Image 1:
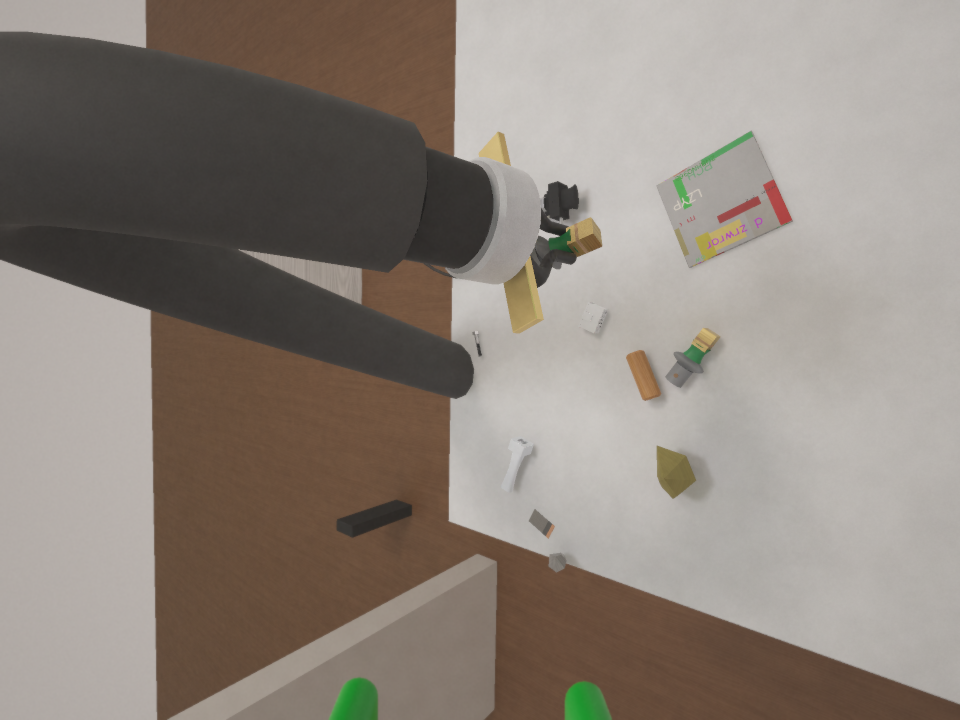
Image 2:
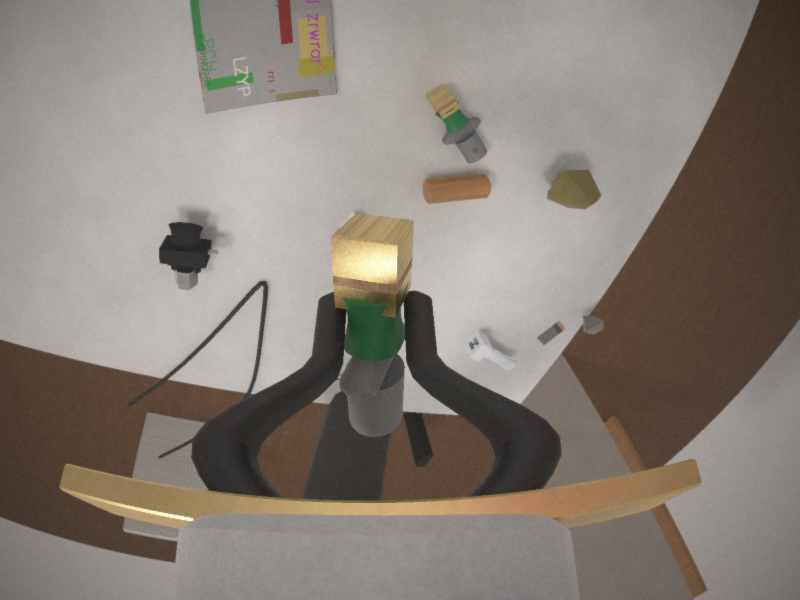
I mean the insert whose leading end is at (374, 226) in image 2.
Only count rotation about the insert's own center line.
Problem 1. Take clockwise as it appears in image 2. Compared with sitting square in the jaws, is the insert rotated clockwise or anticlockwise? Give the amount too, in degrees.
17° clockwise
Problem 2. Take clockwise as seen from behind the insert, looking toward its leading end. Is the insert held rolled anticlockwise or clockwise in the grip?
anticlockwise
